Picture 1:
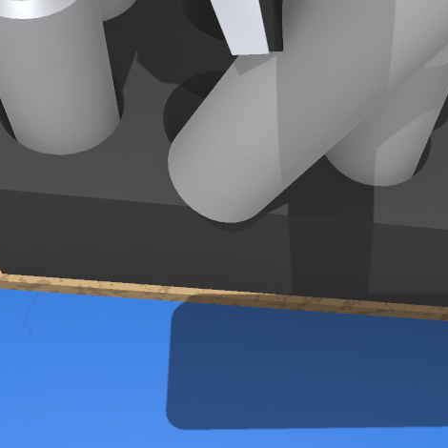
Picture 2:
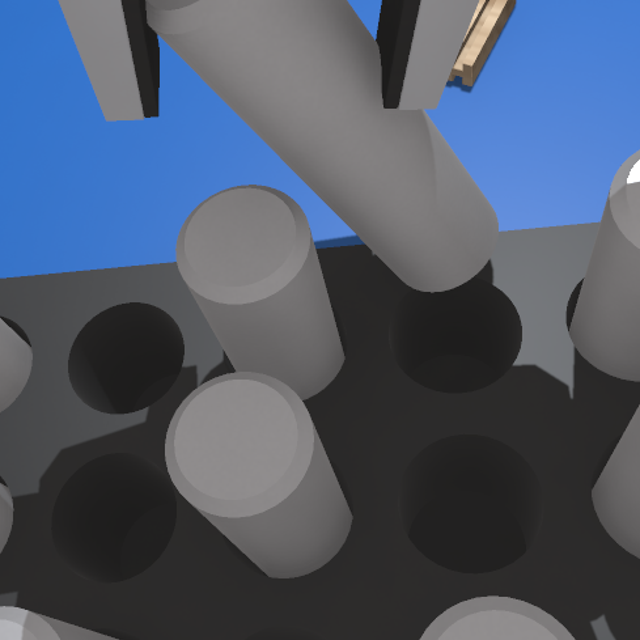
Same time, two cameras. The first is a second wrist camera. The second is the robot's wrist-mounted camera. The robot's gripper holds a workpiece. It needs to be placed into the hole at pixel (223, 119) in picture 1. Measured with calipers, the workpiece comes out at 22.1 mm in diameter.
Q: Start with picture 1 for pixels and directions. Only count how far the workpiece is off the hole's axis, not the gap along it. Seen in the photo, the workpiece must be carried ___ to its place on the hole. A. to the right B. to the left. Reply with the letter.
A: A
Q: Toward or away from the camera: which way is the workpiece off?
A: Toward the camera
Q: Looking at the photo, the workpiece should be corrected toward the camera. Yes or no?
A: No
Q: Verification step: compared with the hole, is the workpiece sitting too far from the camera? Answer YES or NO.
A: NO
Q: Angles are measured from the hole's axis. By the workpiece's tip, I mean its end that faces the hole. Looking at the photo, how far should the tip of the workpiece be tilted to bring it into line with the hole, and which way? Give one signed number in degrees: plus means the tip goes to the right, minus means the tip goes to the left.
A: 22°
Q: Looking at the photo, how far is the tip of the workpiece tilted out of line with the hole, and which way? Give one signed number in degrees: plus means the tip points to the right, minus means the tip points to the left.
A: -22°
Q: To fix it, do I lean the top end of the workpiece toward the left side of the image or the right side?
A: Left side
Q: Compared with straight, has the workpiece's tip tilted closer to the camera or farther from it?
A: Farther from the camera.
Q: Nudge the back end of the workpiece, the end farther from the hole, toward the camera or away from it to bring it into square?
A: Away from it
